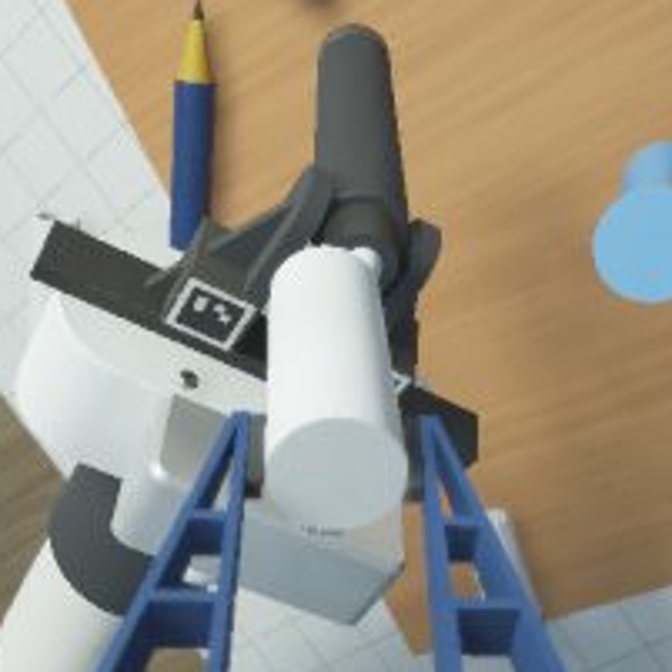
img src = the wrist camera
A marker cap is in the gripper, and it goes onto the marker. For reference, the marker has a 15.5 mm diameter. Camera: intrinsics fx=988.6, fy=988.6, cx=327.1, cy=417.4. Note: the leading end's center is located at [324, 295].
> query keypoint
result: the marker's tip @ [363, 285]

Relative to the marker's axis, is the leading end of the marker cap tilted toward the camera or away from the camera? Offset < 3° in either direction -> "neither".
Away

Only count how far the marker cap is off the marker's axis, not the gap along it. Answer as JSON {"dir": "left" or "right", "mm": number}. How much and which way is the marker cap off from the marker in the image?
{"dir": "left", "mm": 7.1}

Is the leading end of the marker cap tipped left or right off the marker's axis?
Left
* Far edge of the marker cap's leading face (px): [326, 342]
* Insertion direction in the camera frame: [0.01, -0.62, 0.78]
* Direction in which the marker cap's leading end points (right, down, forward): [-0.03, -0.57, 0.82]
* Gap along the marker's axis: 3.9 mm
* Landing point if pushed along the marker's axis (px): [324, 284]
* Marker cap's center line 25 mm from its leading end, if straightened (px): [323, 375]
